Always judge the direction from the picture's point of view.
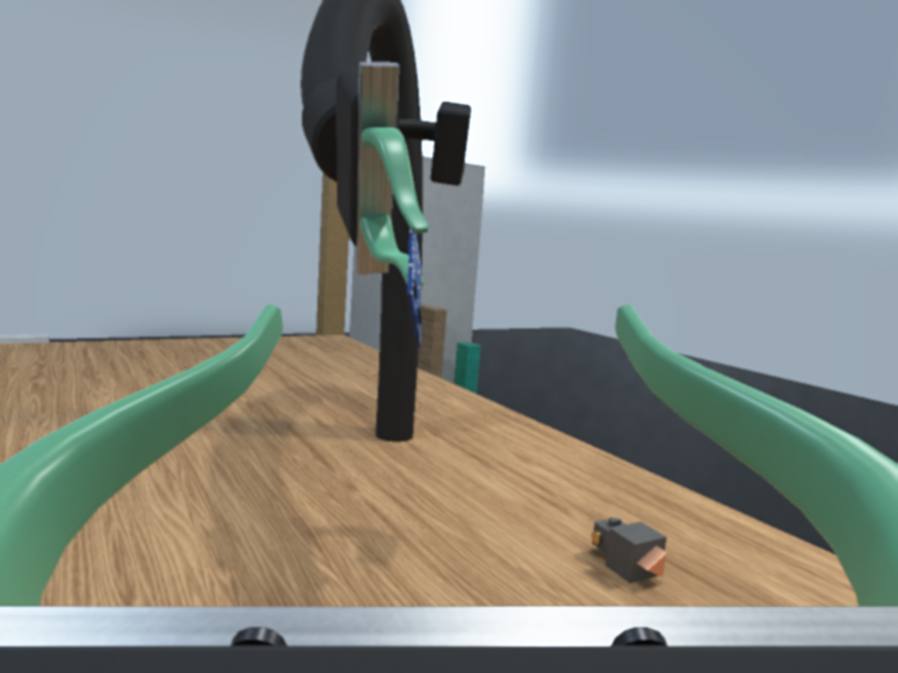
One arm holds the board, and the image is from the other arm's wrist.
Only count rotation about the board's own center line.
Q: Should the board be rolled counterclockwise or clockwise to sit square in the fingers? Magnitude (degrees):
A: clockwise, 12 deg
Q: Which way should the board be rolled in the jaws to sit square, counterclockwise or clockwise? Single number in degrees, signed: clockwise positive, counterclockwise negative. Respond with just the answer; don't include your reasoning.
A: +12
